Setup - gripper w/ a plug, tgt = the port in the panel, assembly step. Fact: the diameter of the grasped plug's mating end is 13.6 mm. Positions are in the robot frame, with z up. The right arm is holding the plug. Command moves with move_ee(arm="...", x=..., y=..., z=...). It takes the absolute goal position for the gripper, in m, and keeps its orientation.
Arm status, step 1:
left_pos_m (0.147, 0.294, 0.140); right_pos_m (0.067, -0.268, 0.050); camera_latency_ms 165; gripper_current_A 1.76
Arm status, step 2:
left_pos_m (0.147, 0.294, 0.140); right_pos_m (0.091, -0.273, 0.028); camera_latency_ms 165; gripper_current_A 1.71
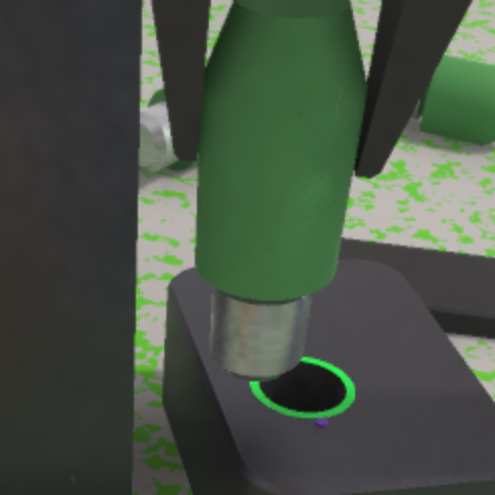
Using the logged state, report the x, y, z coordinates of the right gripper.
(0.091, -0.273, 0.028)
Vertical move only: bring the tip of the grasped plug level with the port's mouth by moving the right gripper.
move_ee(arm="right", x=0.091, y=-0.273, z=0.020)
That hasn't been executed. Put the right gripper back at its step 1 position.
move_ee(arm="right", x=0.067, y=-0.268, z=0.050)
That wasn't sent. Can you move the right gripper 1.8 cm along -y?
move_ee(arm="right", x=0.091, y=-0.291, z=0.028)
